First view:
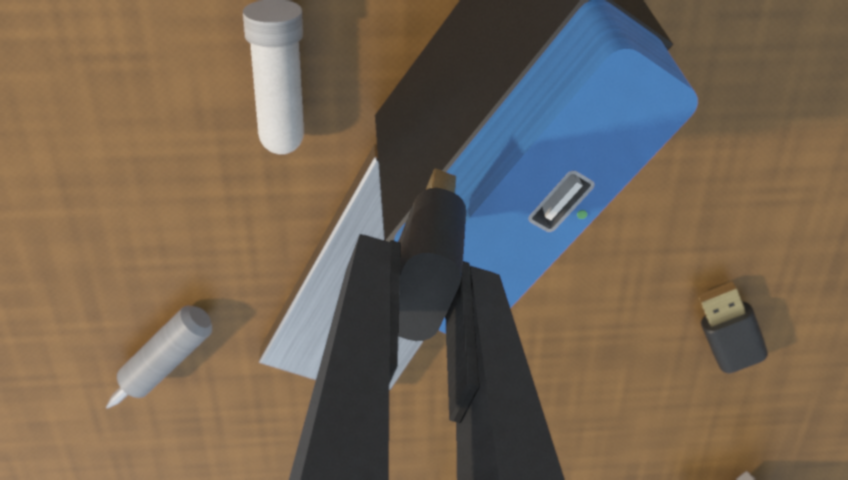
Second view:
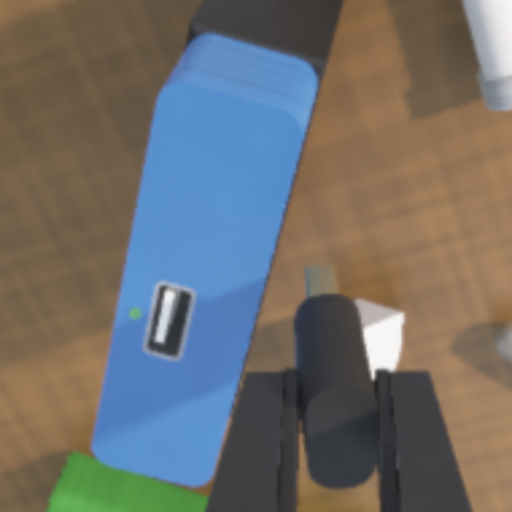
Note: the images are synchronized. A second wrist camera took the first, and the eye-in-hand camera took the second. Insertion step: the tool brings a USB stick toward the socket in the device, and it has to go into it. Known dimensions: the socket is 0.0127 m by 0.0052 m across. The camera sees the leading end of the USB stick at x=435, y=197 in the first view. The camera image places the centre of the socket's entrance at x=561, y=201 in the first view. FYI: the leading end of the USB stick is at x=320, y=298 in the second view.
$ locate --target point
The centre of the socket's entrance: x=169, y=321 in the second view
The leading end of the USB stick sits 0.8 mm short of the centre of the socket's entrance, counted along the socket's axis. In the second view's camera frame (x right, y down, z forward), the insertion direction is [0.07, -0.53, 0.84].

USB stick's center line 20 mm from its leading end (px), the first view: x=427, y=252
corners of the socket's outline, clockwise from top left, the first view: x=572, y=172, x=592, y=184, x=550, y=230, x=530, y=218
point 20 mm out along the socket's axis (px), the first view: x=583, y=265
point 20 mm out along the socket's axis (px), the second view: x=140, y=393
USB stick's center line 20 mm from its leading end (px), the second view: x=332, y=375
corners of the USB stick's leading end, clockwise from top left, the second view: x=304, y=265, x=334, y=263, x=334, y=329, x=306, y=331
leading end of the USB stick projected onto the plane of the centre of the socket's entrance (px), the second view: x=320, y=295
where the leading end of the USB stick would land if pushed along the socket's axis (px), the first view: x=434, y=195
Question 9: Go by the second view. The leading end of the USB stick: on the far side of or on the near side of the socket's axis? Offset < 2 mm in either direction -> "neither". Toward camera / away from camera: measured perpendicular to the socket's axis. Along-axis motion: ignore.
near side
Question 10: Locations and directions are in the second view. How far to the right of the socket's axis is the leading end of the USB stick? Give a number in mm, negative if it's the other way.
21.4
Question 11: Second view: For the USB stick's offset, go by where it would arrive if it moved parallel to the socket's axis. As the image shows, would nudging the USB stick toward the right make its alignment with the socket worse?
Yes
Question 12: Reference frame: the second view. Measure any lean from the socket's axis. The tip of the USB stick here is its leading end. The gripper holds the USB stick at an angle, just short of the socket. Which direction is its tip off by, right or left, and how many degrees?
Left, 11 degrees
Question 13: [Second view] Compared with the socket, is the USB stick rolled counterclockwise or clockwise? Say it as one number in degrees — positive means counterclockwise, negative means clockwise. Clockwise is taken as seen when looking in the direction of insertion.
15
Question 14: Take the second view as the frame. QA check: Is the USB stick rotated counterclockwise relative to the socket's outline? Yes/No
Yes
